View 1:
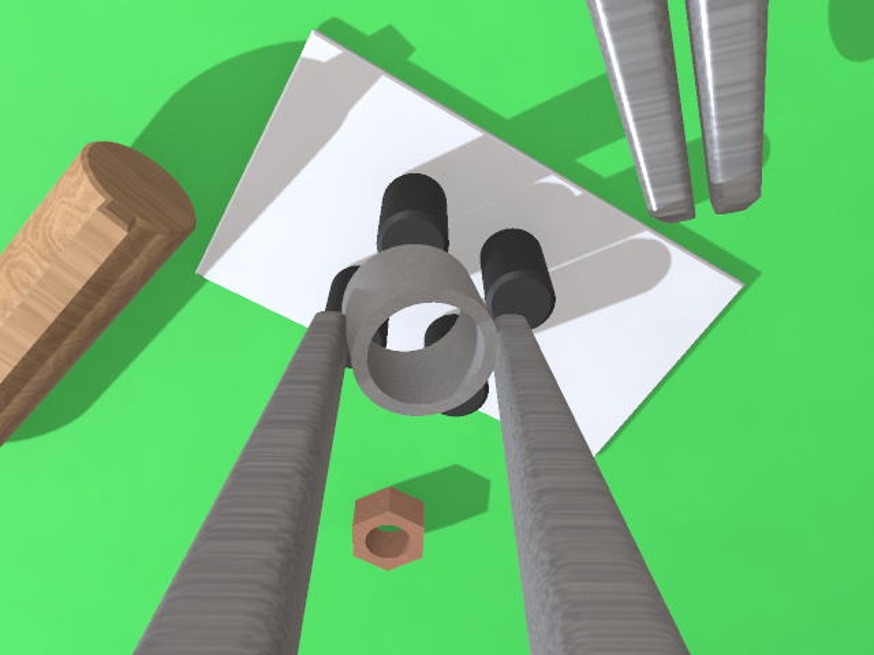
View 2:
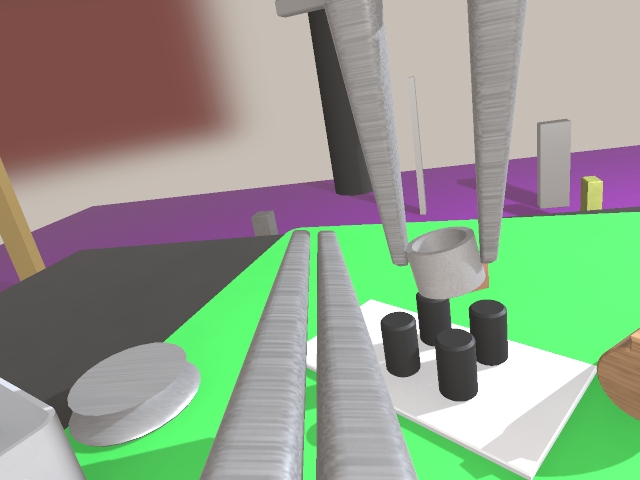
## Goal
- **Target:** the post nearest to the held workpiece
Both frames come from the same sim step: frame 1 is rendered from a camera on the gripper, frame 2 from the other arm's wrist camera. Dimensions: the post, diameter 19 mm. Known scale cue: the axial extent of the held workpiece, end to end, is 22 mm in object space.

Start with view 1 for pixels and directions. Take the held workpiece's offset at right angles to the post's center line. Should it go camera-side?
Yes.
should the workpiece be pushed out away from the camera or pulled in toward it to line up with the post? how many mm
pulled in toward the camera, 2.1 mm
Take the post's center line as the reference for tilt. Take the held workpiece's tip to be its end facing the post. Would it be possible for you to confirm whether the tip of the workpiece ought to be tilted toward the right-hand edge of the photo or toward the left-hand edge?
It ought to be tilted toward the right-hand edge.
